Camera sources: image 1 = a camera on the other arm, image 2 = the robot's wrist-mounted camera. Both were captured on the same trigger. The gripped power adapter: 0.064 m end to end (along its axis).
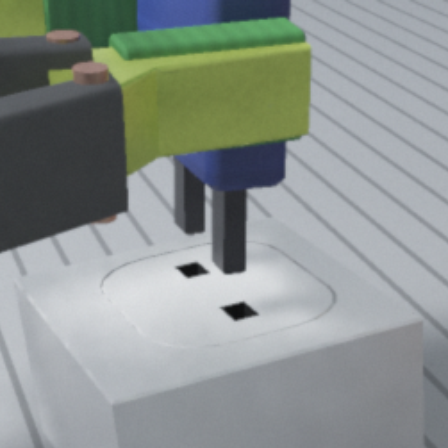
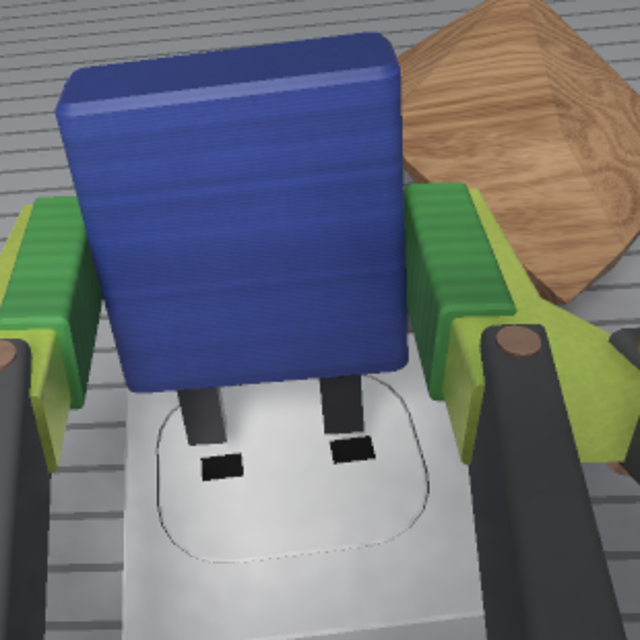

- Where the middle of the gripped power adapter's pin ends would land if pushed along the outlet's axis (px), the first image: (212, 287)

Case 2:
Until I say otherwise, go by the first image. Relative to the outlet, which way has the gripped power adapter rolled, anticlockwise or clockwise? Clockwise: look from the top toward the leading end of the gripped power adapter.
Clockwise

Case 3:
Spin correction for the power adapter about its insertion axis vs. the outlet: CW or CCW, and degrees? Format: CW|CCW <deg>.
CCW 4
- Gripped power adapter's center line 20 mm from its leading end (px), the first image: (208, 133)
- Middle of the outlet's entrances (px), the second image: (286, 458)

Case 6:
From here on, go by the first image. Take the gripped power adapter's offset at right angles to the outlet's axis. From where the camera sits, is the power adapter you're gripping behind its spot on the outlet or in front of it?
Behind

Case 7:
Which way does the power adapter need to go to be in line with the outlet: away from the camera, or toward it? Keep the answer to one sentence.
It needs to go toward the camera.

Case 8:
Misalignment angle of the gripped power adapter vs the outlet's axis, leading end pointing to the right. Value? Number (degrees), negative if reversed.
-6

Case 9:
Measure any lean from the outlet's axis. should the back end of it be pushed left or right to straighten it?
left
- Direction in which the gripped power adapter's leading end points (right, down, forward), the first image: [-0.01, 0.85, 0.52]
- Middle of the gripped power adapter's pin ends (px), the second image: (275, 432)
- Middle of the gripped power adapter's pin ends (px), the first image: (208, 248)
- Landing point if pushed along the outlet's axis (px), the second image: (279, 459)
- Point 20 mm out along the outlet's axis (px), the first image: (203, 179)
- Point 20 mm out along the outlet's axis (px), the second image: (276, 379)
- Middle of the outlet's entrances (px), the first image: (215, 289)

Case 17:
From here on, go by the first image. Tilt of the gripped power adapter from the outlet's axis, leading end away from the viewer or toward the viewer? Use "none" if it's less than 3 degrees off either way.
none

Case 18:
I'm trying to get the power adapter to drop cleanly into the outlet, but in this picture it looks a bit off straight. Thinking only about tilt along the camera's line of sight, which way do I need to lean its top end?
Toward the camera
